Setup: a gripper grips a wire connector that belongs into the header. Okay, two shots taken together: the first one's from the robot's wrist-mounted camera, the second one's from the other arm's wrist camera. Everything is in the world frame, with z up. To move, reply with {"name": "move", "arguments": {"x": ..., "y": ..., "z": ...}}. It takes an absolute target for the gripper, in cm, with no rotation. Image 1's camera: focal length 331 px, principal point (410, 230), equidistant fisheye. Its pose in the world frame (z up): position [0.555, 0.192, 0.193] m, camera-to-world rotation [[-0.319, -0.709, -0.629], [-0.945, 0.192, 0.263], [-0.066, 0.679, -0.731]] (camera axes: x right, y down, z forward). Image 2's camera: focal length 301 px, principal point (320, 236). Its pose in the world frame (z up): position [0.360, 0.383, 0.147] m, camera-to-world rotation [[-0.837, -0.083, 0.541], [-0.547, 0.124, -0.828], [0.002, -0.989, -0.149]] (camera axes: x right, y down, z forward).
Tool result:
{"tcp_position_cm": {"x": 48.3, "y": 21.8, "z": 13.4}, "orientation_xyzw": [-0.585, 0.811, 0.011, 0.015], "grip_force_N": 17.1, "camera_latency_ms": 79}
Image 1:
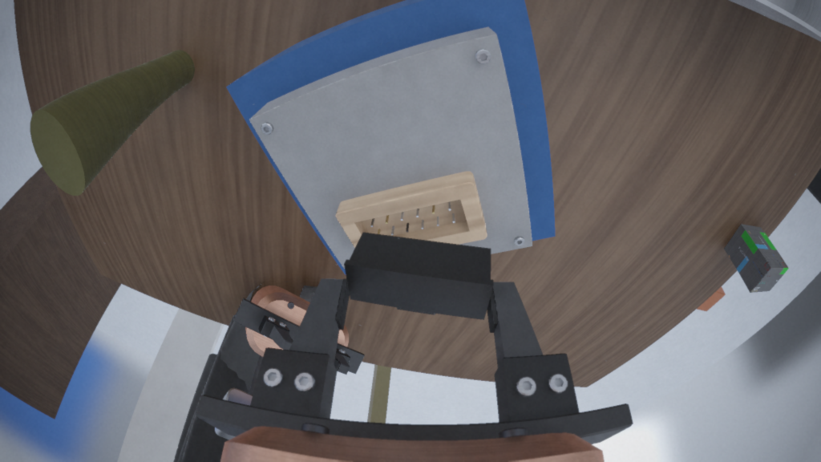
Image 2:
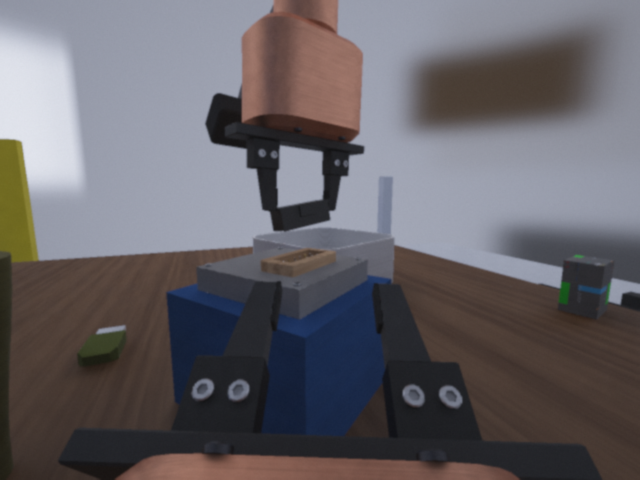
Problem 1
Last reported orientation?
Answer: [-0.585, 0.811, 0.011, 0.015]
